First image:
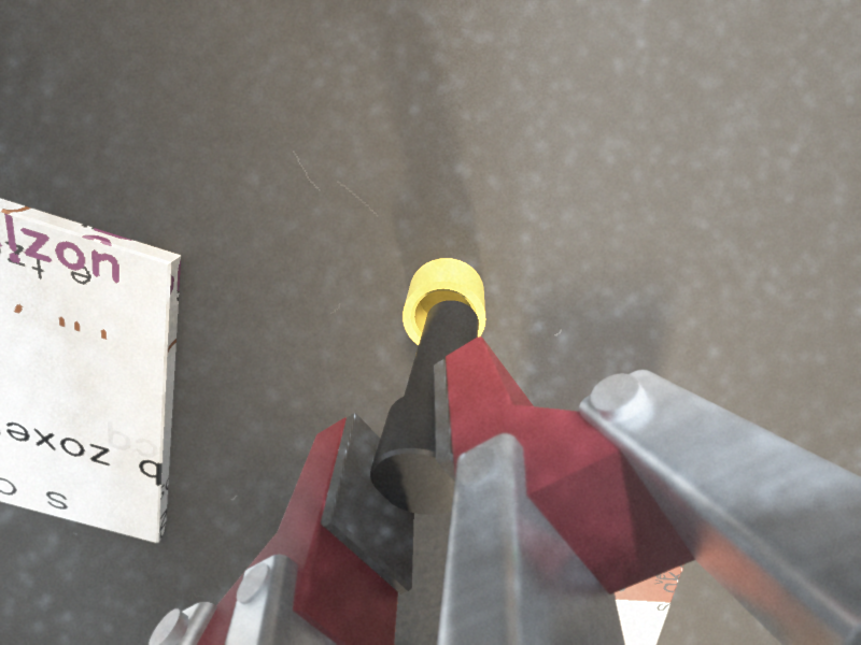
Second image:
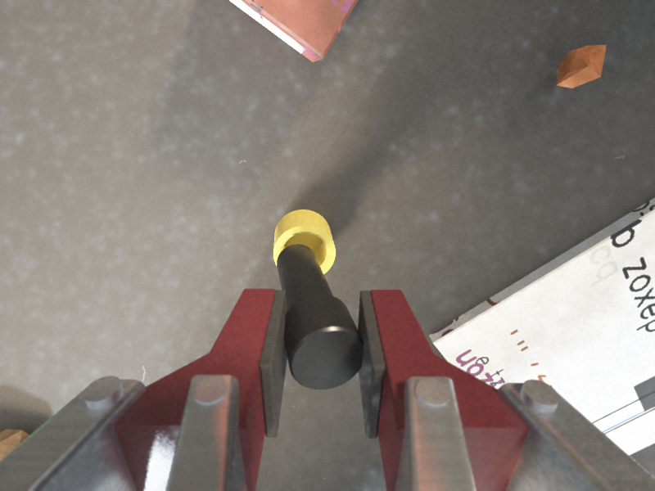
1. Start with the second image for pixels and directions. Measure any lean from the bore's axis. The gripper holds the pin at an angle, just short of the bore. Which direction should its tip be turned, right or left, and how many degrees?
Right, 7 degrees
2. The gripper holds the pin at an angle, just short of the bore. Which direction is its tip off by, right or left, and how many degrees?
Left, 7 degrees
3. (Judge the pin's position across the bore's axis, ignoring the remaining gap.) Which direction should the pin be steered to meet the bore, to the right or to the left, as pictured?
It should be steered to the right.
